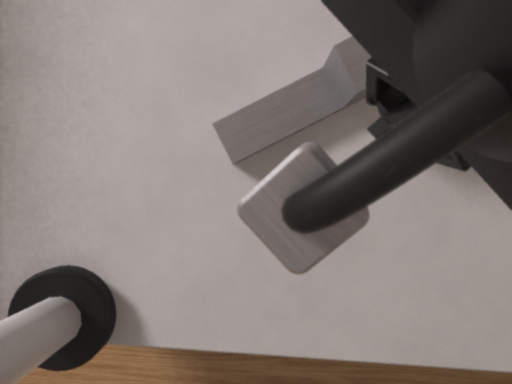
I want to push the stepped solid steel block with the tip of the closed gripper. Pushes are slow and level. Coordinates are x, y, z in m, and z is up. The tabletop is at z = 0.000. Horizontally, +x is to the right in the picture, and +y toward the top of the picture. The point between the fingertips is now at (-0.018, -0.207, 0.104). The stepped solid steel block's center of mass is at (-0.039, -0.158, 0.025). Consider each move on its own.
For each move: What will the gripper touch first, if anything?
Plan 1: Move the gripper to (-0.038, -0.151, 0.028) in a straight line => The stepped solid steel block
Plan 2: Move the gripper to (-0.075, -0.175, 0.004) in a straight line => The stepped solid steel block
